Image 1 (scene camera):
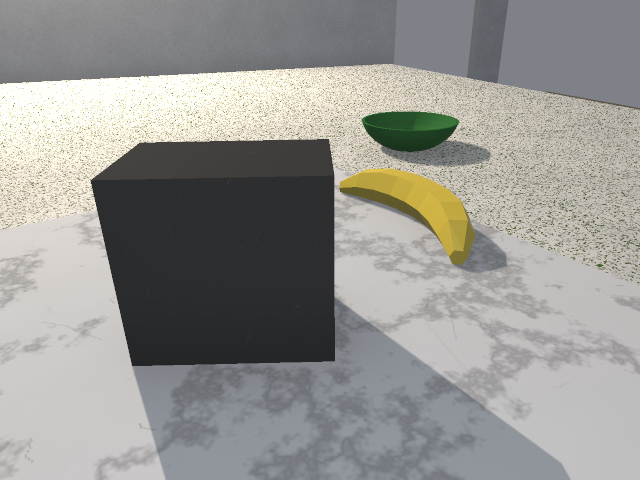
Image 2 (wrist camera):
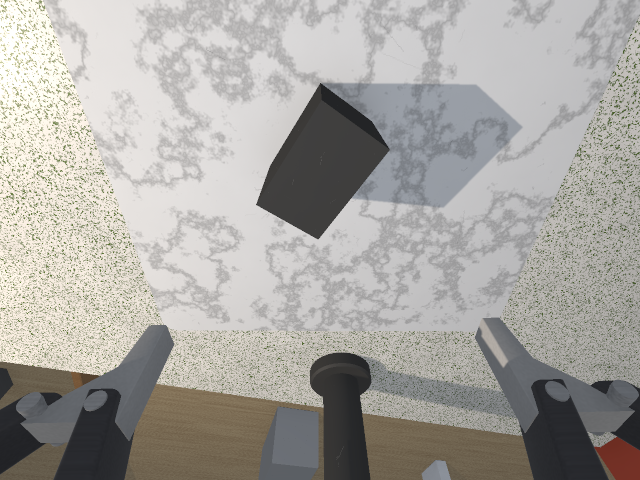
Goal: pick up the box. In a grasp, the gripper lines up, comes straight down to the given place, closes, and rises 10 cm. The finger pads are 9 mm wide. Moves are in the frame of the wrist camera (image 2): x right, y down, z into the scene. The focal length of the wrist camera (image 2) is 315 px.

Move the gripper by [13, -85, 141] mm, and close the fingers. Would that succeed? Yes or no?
No

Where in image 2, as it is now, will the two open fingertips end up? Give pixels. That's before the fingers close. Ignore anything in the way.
[277, 165] and [401, 162]

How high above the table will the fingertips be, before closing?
61 mm
